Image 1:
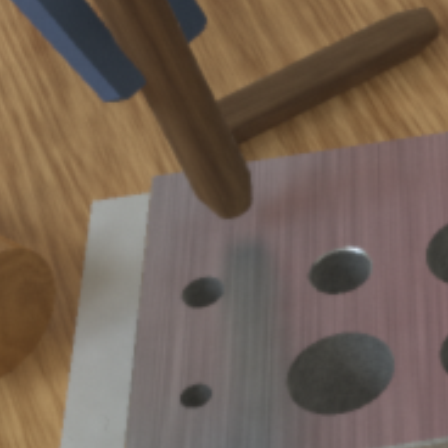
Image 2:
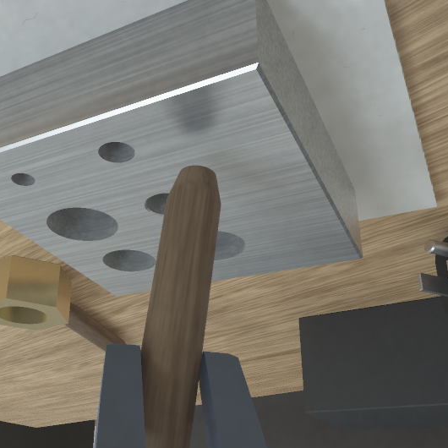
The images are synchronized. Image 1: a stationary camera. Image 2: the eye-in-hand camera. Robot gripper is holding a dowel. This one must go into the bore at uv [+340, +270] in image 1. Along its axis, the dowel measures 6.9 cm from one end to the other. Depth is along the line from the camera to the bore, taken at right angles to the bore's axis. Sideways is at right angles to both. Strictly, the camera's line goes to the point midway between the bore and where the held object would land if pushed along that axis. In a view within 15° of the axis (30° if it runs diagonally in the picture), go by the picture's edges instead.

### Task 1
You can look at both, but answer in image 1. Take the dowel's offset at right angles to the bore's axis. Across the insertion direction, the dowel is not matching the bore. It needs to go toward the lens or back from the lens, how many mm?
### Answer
Toward the lens, 21 mm.
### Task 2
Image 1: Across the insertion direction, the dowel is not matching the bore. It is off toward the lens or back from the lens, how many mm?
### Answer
Back from the lens, 21 mm.
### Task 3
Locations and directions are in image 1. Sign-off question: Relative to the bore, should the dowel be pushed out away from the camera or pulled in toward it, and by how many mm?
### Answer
In toward the camera, 21 mm
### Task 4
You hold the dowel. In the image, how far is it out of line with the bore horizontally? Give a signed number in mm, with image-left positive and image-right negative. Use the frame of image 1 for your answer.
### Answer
+16 mm
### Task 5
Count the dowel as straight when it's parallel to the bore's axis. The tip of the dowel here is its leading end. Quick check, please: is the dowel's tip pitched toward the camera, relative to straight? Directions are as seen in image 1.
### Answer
No
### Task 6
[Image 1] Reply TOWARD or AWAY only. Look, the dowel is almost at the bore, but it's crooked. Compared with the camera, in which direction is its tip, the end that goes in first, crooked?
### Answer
AWAY
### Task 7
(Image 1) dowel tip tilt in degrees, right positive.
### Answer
5
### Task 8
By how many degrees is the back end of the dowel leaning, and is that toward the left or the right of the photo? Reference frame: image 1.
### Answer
5°, toward the left.
